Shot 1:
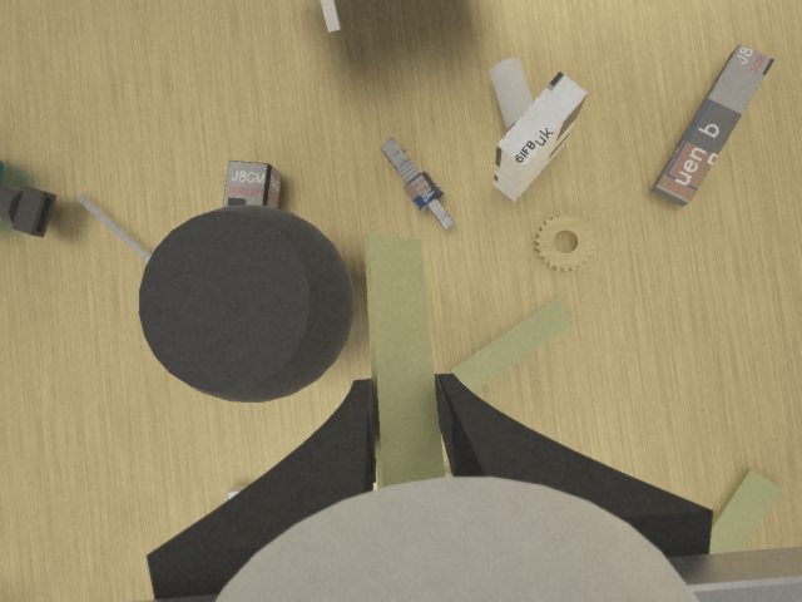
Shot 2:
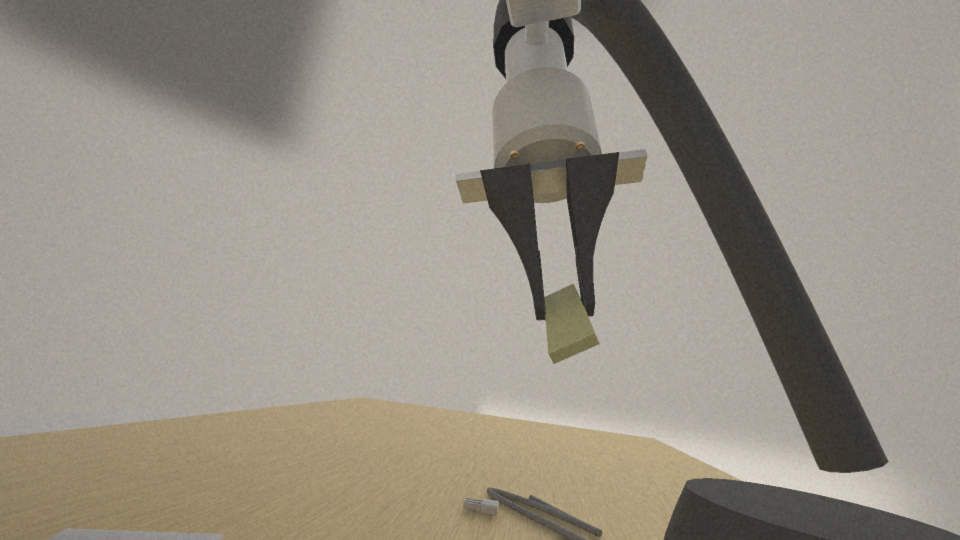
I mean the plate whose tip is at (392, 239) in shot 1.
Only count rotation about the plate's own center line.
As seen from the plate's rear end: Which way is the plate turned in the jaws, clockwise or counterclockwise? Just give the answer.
Clockwise
